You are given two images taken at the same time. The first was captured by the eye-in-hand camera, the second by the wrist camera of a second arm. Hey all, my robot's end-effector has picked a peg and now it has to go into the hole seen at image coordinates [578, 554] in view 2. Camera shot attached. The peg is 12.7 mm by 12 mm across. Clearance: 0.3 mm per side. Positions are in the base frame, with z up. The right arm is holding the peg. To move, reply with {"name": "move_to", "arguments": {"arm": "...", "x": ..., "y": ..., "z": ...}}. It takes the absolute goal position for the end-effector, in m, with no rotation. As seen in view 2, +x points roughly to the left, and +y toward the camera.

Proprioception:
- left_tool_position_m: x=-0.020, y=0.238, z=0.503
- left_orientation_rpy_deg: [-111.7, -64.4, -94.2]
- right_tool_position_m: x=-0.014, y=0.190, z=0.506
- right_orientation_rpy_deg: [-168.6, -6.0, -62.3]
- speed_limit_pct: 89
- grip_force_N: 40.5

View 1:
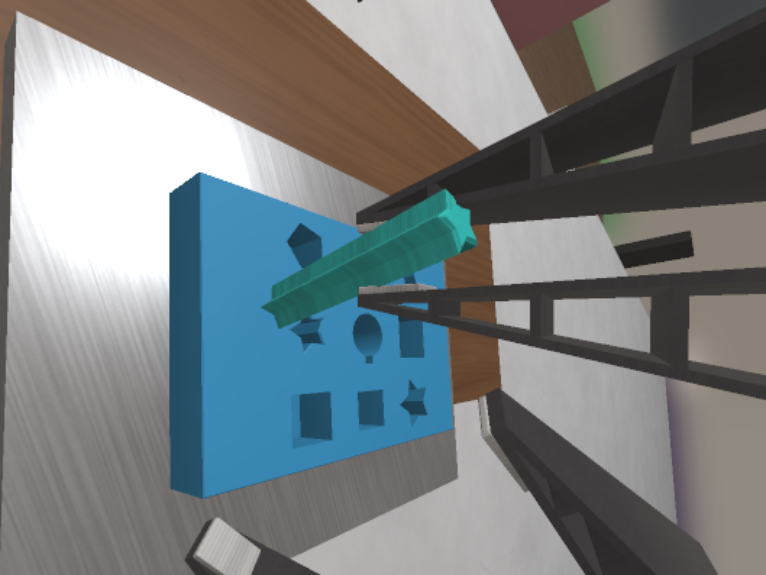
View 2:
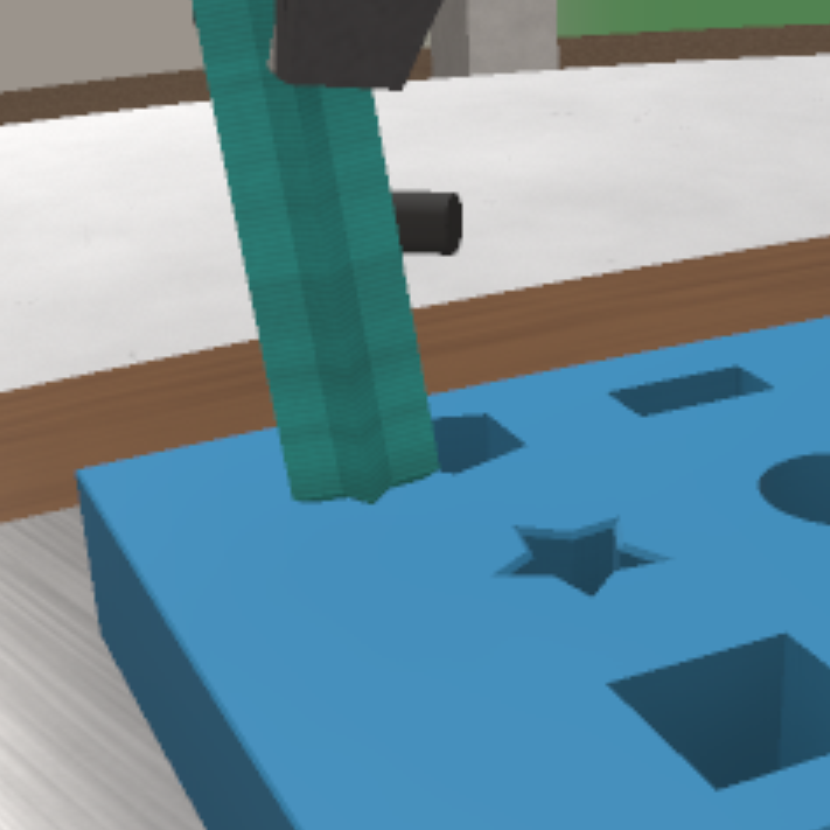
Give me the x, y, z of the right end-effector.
x=-0.014, y=0.190, z=0.506

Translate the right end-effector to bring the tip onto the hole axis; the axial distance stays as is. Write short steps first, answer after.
Now at x=-0.014, y=0.190, z=0.506
Move by x=-0.018, y=-0.003, z=0.000
x: -0.014 - 0.018 = -0.032
y: 0.190 - 0.003 = 0.187
z: 0.506 + 0.000 = 0.506
So: {"name": "move_to", "arguments": {"arm": "right", "x": -0.032, "y": 0.187, "z": 0.506}}

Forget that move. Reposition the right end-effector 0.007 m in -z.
{"name": "move_to", "arguments": {"arm": "right", "x": -0.014, "y": 0.190, "z": 0.499}}
